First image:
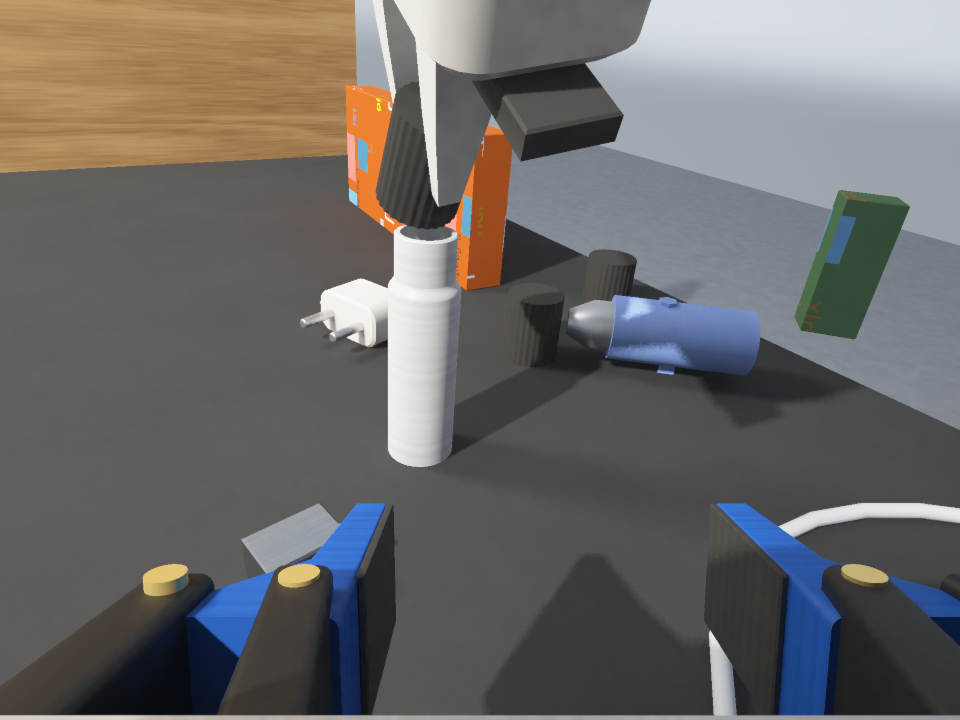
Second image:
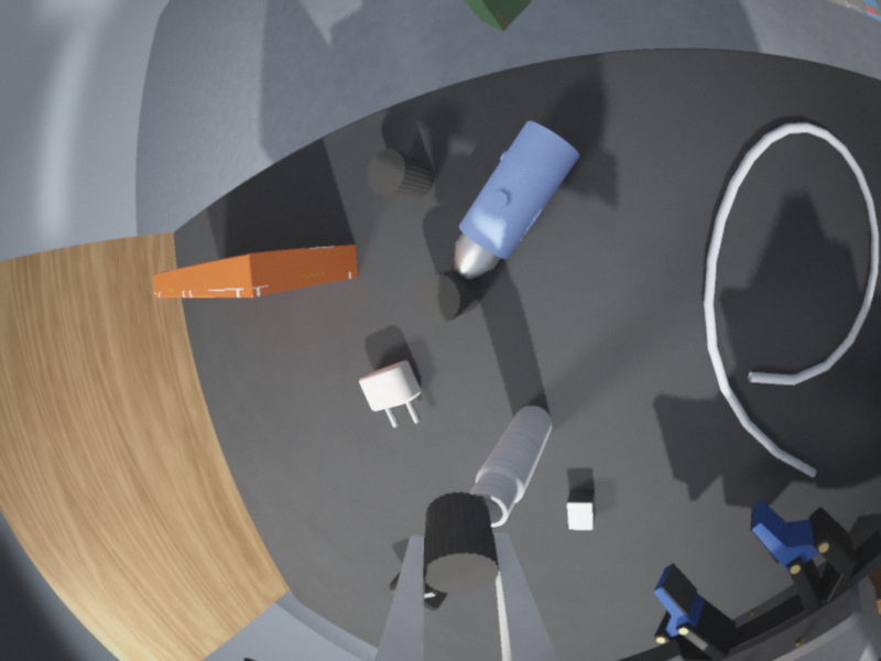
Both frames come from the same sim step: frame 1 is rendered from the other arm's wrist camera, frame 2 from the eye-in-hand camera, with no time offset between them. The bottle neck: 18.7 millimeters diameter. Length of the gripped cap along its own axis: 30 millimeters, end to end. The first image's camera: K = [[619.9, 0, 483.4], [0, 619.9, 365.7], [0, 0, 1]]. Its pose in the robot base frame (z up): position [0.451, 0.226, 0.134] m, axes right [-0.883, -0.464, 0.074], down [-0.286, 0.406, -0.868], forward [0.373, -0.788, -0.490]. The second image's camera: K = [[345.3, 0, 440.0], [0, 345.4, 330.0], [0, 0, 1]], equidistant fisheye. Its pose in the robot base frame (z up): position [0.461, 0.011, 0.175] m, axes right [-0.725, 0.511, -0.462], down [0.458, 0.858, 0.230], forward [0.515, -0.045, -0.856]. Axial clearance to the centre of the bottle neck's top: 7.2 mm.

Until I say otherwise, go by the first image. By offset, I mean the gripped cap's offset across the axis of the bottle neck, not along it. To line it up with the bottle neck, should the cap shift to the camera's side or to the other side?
the camera's side
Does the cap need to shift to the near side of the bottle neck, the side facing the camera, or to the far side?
near
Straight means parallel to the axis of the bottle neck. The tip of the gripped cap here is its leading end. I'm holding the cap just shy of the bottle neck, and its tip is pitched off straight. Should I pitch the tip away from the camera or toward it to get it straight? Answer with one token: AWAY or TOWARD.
TOWARD
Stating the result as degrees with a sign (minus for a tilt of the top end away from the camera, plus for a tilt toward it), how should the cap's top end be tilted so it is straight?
-26°
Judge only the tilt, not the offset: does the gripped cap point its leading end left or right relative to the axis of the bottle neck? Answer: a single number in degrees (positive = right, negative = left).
-11
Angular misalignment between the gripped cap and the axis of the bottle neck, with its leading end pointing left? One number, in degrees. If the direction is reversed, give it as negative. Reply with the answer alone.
11
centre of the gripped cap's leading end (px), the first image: [417, 199]
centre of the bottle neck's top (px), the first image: [426, 232]
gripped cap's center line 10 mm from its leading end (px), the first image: [424, 172]
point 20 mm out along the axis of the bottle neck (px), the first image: [428, 161]
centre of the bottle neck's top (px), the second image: [485, 510]
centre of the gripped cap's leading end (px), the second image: [457, 514]
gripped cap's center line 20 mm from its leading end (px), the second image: [459, 552]
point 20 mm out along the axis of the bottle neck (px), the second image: [464, 544]
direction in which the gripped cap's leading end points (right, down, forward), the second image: [0.00, -0.24, 0.97]
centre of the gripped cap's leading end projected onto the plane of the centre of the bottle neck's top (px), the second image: [465, 503]
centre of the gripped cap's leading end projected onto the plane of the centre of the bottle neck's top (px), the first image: [416, 223]
